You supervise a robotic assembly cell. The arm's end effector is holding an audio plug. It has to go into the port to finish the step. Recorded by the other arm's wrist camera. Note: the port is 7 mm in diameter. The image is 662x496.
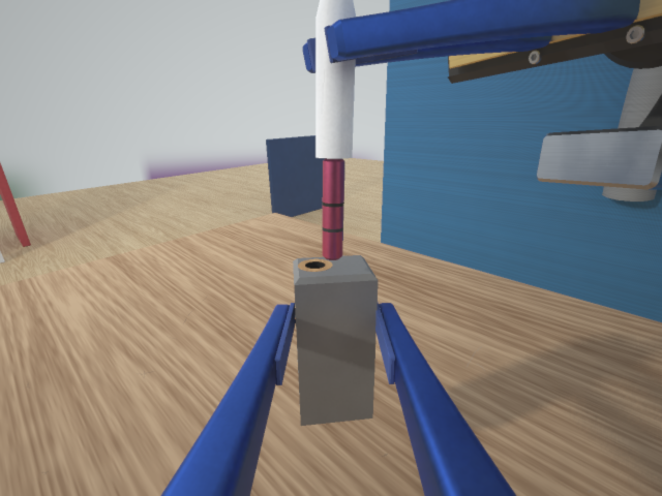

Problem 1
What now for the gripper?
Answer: Move the audio plug 6 mm to the left and 10 mm further from the camera. Then slide it straight in.
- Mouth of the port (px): (315, 265)
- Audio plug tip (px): (332, 258)
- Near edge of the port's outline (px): (315, 268)
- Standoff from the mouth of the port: 6 mm
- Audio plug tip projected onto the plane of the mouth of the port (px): (332, 275)
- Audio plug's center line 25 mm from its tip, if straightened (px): (331, 175)
